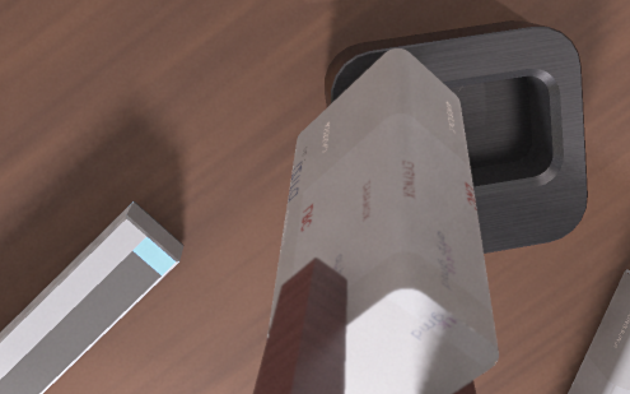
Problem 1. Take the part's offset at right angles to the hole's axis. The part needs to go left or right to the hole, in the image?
Right
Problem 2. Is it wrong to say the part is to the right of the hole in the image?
Yes
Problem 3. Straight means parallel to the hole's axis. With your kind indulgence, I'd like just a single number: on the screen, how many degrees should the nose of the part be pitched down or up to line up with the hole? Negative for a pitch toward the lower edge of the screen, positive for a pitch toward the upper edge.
-20°
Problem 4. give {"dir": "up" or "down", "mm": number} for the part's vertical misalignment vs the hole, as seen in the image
{"dir": "up", "mm": 6}
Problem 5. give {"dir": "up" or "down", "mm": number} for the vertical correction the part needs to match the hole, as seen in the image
{"dir": "down", "mm": 6}
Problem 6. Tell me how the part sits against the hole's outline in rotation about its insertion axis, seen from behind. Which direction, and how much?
Counterclockwise, 40 degrees
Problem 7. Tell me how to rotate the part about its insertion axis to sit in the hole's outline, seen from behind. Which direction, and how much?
Clockwise, 40 degrees
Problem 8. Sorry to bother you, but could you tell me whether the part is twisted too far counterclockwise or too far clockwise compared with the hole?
Counterclockwise
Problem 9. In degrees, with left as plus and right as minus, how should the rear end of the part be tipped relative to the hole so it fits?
-7°
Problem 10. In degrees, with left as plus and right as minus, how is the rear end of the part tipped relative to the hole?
+7°
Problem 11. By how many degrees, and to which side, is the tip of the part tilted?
7° to the right
